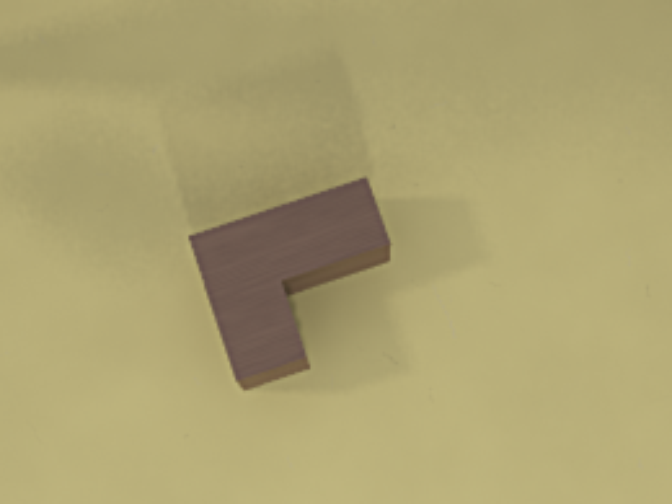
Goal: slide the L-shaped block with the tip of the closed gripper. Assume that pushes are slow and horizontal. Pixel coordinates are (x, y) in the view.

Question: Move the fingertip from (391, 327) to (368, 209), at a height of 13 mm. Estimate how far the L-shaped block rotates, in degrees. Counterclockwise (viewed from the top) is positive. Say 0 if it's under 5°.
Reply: 28
